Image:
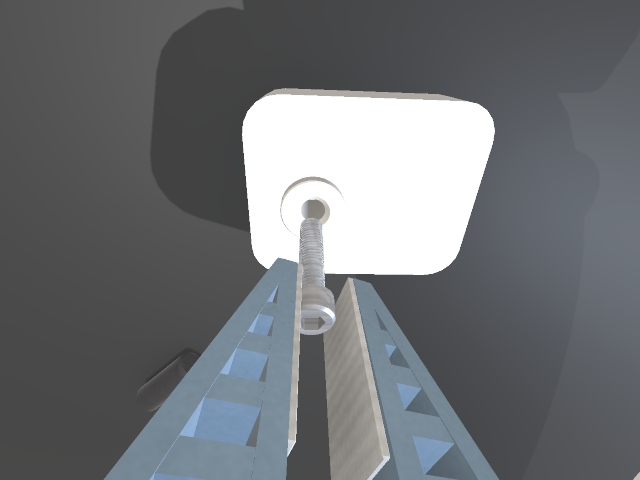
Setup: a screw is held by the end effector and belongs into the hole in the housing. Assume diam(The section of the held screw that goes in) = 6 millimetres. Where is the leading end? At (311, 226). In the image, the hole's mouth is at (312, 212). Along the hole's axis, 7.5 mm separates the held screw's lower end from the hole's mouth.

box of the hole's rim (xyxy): [300, 201, 325, 223]
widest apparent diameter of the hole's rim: 25 px
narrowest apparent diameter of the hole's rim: 22 px
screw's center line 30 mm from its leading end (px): (311, 318)
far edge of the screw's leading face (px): (311, 234)
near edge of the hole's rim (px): (312, 201)
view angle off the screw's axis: 36°
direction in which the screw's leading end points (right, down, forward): [-0.02, -0.63, 0.78]
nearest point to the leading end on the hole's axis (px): (313, 224)
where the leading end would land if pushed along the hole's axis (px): (311, 214)
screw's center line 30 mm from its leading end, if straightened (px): (311, 301)

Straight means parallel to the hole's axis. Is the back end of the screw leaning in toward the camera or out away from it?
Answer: away

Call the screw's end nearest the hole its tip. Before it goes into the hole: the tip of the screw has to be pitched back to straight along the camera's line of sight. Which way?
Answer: Away from the lens

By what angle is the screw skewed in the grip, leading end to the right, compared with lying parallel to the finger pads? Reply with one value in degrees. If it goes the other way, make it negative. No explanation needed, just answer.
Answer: -3
